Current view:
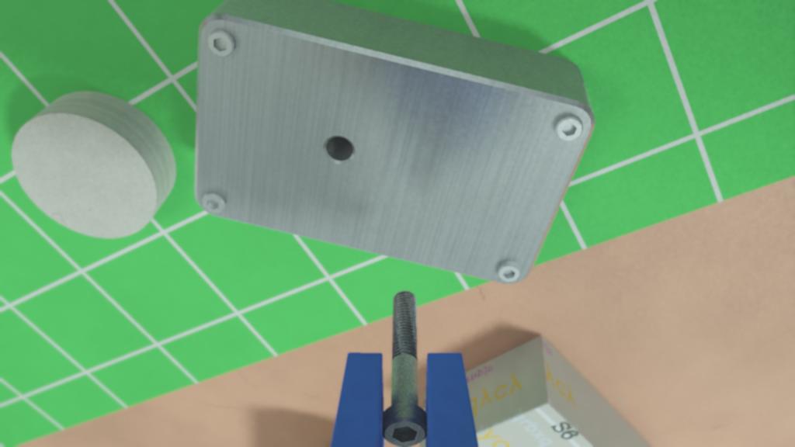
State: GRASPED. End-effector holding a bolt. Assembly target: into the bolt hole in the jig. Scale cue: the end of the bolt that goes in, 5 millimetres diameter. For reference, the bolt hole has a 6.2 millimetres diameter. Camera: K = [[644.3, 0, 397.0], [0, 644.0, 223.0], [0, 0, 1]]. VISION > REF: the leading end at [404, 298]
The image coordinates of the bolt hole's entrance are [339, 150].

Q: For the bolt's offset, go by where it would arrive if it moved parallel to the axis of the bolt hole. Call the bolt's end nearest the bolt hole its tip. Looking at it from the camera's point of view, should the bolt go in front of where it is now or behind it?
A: front

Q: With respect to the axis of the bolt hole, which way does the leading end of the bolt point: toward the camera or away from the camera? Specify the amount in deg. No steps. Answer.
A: away, 2°

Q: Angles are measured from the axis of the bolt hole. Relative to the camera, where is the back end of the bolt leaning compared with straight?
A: Toward the camera

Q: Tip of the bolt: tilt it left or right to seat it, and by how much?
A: Right by 5°

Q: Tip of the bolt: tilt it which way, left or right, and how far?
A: 5° to the right
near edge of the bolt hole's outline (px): [341, 138]
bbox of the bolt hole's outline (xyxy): [325, 137, 352, 162]
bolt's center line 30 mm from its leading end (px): [404, 414]
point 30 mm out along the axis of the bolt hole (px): [309, 229]
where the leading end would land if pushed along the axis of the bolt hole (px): [414, 232]
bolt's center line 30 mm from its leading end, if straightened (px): [387, 415]
